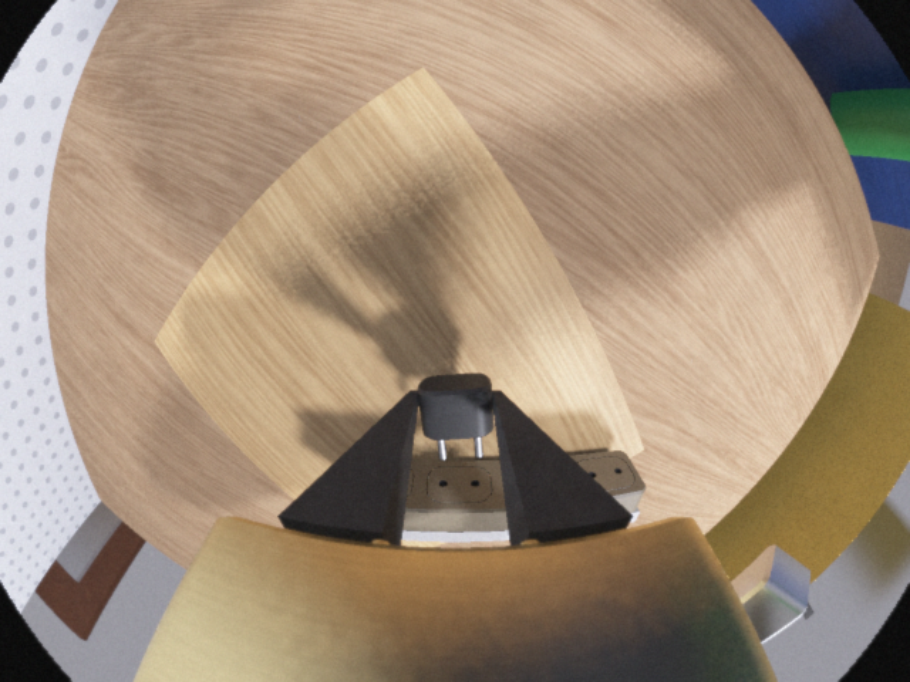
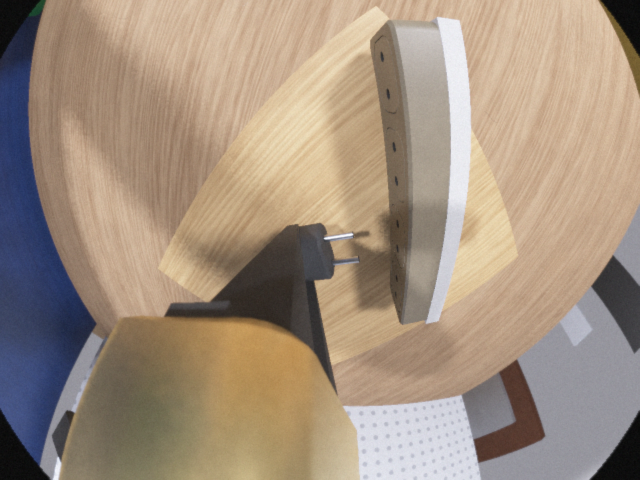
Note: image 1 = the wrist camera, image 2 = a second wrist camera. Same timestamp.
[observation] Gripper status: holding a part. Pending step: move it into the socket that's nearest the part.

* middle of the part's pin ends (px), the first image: [461, 456]
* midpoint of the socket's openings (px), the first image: [459, 483]
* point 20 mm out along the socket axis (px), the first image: [459, 459]
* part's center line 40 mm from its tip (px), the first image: [454, 388]
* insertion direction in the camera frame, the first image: [0.00, 0.94, 0.35]
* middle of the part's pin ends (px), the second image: [356, 247]
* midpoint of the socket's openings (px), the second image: [397, 236]
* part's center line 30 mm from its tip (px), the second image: [309, 253]
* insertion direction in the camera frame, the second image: [0.98, -0.16, -0.11]
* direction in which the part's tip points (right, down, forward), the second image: [0.95, -0.15, -0.26]
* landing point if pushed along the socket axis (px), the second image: [399, 239]
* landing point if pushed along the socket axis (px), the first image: [460, 489]
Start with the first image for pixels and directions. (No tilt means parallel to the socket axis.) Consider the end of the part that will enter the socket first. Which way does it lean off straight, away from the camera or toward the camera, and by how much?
Toward the camera, 7°
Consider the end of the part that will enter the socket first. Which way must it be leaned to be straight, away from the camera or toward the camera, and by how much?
Away from the camera, 7°
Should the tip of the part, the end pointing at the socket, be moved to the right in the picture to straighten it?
No
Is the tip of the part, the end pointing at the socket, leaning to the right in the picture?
Yes
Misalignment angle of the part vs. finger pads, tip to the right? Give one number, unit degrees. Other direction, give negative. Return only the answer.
+5
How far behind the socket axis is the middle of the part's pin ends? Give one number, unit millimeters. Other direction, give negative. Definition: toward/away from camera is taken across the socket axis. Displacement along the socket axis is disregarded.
-4.6
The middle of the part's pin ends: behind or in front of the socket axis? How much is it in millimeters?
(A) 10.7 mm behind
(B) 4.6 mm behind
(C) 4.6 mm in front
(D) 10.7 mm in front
C
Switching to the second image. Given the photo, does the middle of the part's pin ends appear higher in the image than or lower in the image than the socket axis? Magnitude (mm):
lower, 2.2 mm
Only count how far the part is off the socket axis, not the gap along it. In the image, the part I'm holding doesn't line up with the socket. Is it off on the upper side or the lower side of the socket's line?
lower
